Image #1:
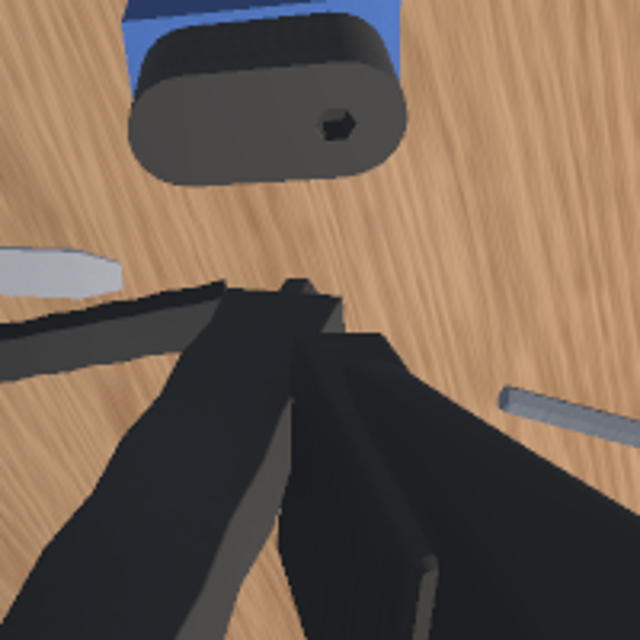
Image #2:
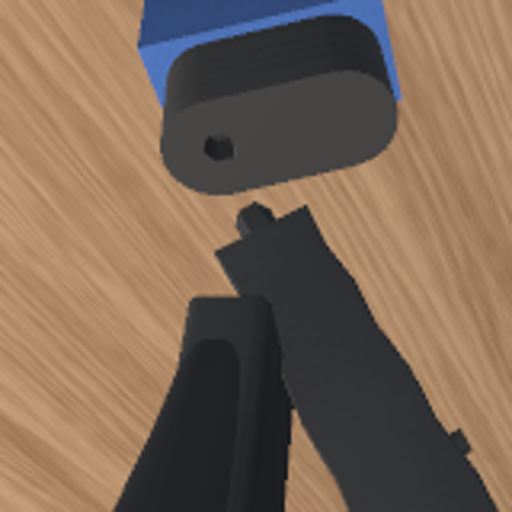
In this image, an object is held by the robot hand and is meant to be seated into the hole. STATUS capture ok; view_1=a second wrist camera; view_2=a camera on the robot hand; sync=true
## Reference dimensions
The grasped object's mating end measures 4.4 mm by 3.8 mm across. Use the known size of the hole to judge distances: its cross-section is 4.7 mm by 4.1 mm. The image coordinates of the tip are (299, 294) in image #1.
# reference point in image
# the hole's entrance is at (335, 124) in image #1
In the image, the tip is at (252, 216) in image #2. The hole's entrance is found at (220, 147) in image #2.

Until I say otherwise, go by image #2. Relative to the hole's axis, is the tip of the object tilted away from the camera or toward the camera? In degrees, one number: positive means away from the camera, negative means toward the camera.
-3.0
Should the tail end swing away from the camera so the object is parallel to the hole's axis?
no
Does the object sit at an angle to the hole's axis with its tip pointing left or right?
left
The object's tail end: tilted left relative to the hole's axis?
no
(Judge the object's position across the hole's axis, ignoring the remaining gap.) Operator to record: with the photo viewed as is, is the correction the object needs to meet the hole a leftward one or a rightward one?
Leftward
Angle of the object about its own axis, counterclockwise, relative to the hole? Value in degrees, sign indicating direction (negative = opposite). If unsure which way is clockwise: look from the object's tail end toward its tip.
3.6
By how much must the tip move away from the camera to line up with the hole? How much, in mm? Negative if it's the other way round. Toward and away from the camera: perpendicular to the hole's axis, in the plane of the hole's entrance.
7
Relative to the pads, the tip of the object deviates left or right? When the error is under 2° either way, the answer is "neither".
left
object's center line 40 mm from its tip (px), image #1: (136, 587)
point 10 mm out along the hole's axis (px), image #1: (343, 165)
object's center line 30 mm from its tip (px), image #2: (366, 416)
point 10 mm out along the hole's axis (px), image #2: (219, 190)
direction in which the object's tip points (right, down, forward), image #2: [-0.45, -0.66, 0.60]
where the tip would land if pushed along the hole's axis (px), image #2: (248, 101)
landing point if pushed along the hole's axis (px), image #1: (288, 171)
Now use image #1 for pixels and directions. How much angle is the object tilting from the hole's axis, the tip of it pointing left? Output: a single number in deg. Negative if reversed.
-16.6
